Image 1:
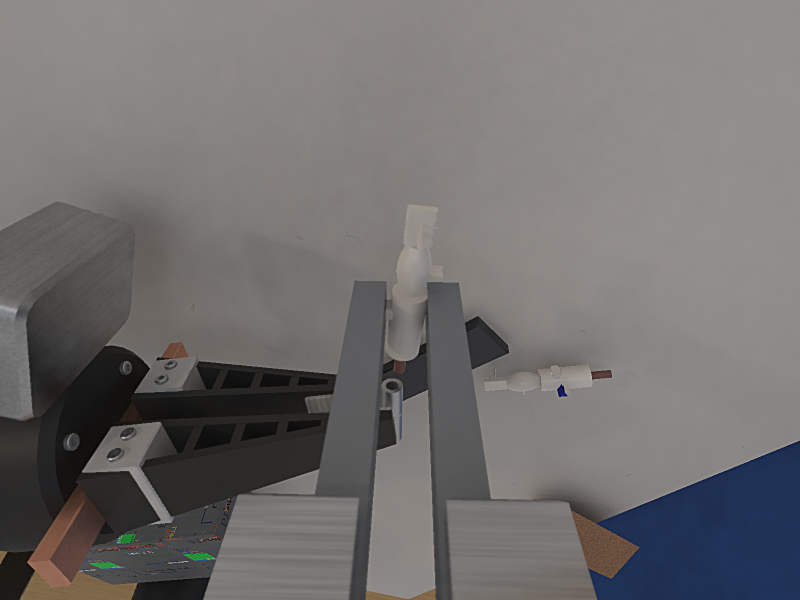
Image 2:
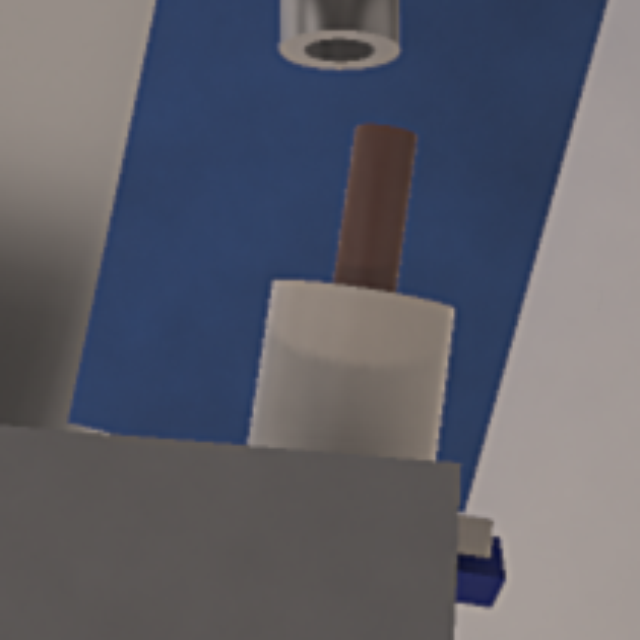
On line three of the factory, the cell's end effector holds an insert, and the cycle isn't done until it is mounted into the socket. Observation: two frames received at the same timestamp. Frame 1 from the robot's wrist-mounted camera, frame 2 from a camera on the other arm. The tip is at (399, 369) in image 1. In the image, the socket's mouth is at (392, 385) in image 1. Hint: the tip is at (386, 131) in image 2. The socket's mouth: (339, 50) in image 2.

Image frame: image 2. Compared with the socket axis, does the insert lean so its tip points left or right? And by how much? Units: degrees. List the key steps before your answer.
Tip at (386, 131)
10 mm back along its center line: (362, 299)
If it were straight, that would be at (386, 299)
The difference has a component of 23.6 px left
At about 17.48 px/mm, that's 23.6 / 17.48 = 1.4 mm
Its tail end leans asin(1.4 / 10) = 8° that way, so its tip points right
So: 8 degrees right
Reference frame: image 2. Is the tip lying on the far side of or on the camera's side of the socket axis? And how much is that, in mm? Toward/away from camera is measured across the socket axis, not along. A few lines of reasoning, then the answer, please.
Image 2: tip at (386, 131), socket at (339, 50)
Image 1: tip at (399, 369), socket at (392, 385)
Let g be the gap along the axis, d the offset away from image 2's camera, and s the offset to the right in image 2
s ≈ 2.8 mm
In image 2 it looks 4.7 mm out along the axis: 0.95 g + 0.32 d - 0.01 s = 4.7
In image 1 it looks 2.3 mm across the axis (right is positive): 1.0 d - 0.04 s = 2.3
Solving: g = 4.2 mm, d = 2.4 mm
So: 2.4 mm to the far side
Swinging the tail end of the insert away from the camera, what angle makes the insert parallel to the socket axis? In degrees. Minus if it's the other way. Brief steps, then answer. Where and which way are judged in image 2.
If it were straight, the insert would be seen about 74° from end-on
It's seen about 79° from end-on
Its tail end leans 79 - 74 = 5° away from the camera, so its tip points towards the camera
So: -5
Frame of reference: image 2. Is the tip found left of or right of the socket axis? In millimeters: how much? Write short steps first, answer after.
Tip at (386, 131), socket at (339, 50)
Gap along the axis ≈ 4.2 mm
Pushed straight in, it lands at (386, 63)
Its miss has a component of 47.0 px right
Scale that way ≈ 16.89 px/mm
Offset = 47.0 / 16.89 = 2.8 mm
So: 2.8 mm right
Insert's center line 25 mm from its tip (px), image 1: (407, 312)
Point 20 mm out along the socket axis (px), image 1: (391, 336)
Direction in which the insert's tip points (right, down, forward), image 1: [-0.10, 0.77, 0.63]
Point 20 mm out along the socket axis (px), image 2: (335, 398)
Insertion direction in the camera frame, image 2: [0.02, -0.95, 0.32]
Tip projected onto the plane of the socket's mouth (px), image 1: (399, 379)
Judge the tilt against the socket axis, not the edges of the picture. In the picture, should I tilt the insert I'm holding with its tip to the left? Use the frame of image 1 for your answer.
No
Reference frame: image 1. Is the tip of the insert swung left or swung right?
It's swung left.
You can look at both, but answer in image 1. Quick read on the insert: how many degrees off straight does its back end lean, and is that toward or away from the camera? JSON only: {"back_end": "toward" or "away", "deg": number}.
{"back_end": "toward", "deg": 8}
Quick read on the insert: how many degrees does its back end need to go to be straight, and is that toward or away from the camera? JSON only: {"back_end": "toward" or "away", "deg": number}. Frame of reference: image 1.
{"back_end": "away", "deg": 8}
